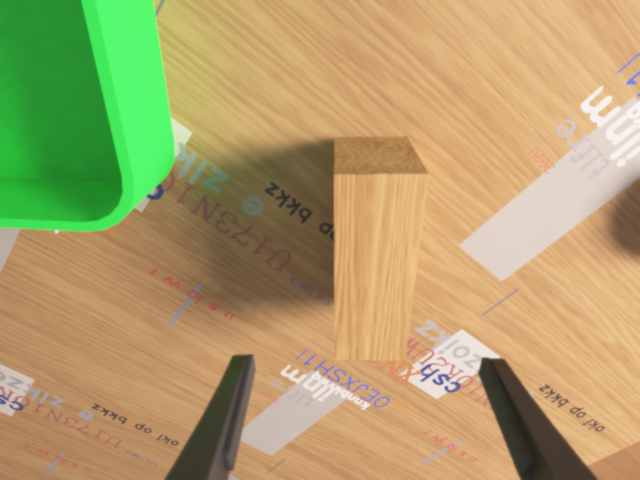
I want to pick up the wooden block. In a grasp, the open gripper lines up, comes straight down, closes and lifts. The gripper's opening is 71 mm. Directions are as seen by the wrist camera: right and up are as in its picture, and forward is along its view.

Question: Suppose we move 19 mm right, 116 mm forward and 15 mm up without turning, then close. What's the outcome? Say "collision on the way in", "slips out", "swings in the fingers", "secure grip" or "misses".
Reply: secure grip

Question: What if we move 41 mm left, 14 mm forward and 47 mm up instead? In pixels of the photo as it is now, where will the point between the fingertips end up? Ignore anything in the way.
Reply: (245, 216)

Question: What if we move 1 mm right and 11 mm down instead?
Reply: (367, 396)

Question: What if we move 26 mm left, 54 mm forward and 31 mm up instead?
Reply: (294, 257)

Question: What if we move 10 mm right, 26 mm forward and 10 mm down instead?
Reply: (384, 367)

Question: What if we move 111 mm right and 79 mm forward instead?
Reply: (561, 315)

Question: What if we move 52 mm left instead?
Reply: (203, 362)

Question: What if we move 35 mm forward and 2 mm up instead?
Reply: (355, 330)

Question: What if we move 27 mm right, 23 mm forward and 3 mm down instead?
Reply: (431, 351)
